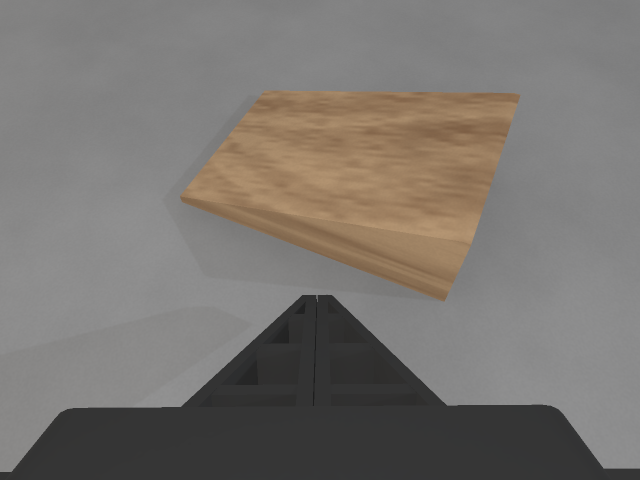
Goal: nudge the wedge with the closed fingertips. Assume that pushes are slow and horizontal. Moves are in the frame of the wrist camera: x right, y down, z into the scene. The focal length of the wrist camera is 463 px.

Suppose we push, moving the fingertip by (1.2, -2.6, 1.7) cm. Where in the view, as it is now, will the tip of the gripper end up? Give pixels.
(358, 210)

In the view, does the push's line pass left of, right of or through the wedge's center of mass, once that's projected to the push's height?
Through it

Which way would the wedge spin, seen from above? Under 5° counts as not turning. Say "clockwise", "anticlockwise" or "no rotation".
no rotation

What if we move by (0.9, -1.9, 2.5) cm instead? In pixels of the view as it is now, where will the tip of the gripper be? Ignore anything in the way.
(345, 235)
